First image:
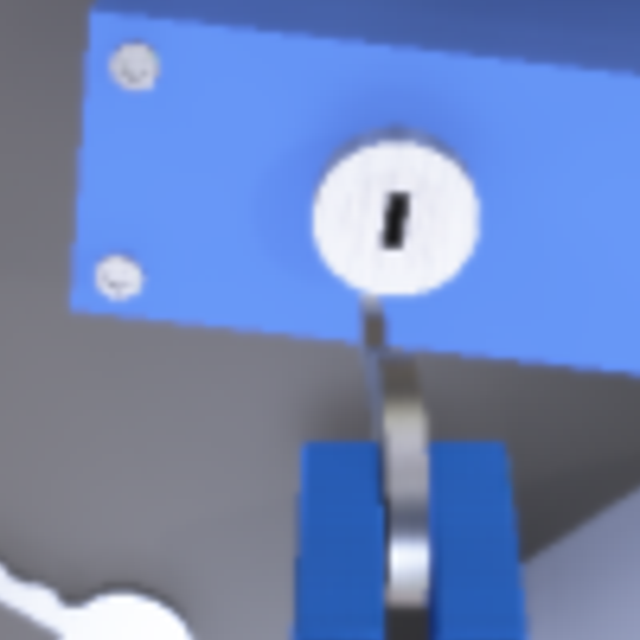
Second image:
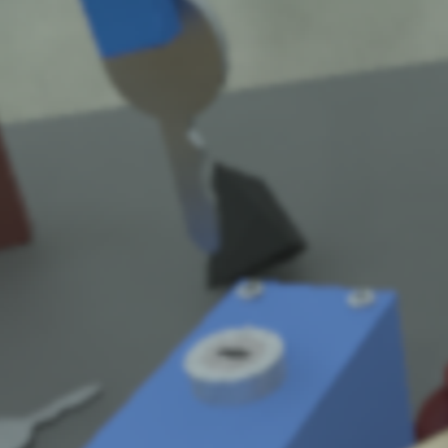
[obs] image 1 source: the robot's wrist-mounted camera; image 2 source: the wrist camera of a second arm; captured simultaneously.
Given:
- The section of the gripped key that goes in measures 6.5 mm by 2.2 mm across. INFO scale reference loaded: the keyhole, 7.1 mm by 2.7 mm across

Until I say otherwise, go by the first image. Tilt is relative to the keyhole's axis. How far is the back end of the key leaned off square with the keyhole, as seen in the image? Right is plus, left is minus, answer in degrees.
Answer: 3.6°
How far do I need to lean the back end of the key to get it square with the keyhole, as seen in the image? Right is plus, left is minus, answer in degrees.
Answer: -3.6°
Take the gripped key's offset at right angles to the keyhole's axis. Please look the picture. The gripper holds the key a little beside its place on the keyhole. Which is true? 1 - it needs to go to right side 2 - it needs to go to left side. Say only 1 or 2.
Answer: 1
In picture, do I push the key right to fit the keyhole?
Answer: Yes
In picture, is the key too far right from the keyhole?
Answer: No
